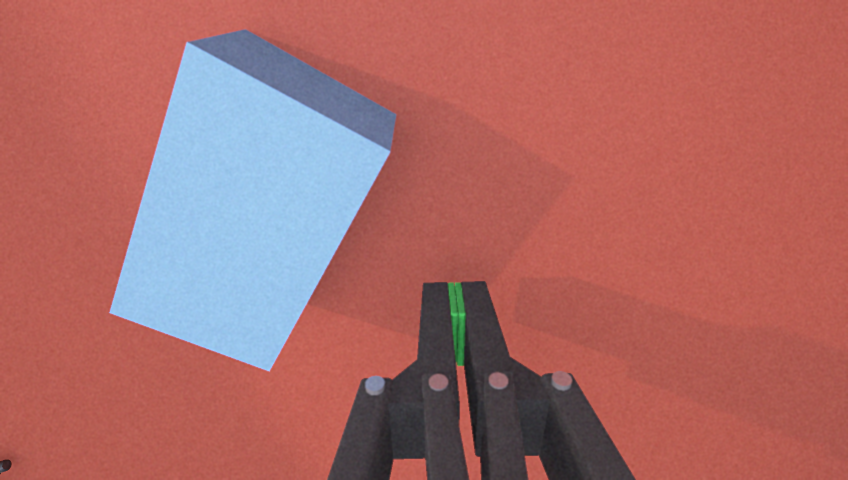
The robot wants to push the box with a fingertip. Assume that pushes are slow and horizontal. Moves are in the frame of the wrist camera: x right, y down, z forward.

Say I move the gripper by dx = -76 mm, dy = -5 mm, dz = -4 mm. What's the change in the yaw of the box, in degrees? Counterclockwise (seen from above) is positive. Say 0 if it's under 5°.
-39
